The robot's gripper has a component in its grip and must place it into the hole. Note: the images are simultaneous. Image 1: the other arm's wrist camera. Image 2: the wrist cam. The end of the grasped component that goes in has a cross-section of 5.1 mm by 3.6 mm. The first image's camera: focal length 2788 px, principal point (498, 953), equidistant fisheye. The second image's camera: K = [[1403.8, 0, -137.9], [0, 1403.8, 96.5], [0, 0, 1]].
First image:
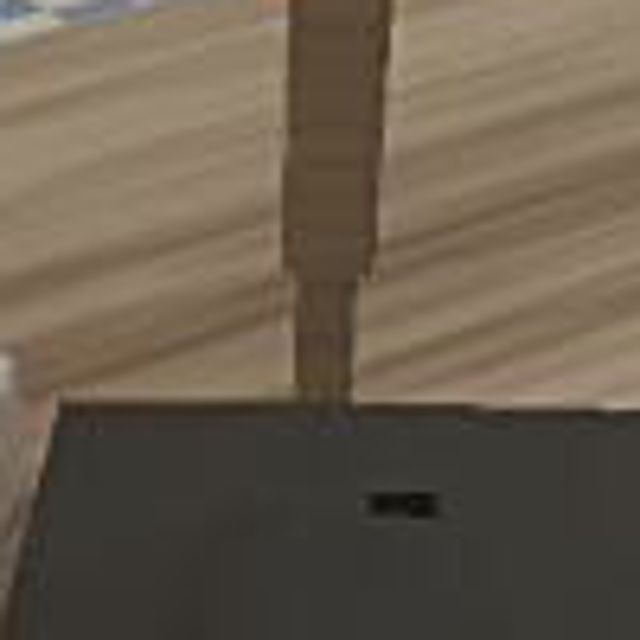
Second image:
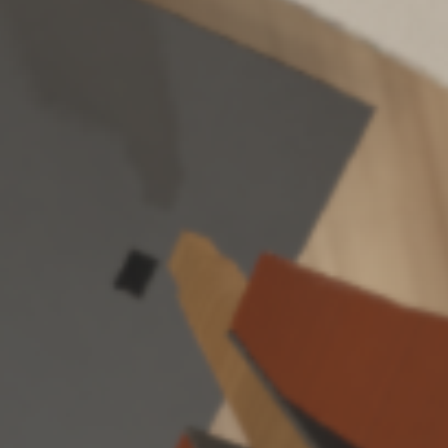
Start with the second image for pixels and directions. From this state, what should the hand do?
Swing the component's tail end 2° toward the top of the picture, pivoting on its tip. Roll it 4° clockwise, as seen from its tail end. Move the component 4.6 mm to the left and 6.1 mm toward the bottom of the picture. Then guide it straight in.
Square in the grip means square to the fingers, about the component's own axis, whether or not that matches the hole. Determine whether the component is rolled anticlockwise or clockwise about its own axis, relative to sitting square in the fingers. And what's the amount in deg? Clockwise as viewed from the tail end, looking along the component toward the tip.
Hard to tell from this view: somewhere between 9° clockwise and 20° anticlockwise. I'd look again from closer, or from another side.
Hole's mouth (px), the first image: (403, 503)
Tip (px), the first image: (322, 394)
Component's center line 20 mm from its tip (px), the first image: (331, 189)
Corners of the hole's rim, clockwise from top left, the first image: (372, 491), (436, 492), (435, 516), (371, 514)
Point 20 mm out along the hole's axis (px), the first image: (406, 305)
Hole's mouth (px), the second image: (136, 273)
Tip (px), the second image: (187, 251)
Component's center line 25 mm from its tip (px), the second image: (230, 323)
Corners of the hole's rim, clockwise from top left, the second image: (131, 248), (159, 261), (141, 298), (113, 286)
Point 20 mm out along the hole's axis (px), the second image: (164, 322)
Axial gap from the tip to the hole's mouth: 10.2 mm
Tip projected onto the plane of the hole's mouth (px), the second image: (172, 230)
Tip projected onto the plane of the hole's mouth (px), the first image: (322, 492)
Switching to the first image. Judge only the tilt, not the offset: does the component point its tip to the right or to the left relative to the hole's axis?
Left
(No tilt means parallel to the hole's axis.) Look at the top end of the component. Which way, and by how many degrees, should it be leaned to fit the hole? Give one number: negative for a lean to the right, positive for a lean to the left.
+2°
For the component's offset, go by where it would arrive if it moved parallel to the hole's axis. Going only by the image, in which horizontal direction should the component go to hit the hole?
Rightward
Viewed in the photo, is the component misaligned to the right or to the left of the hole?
Left
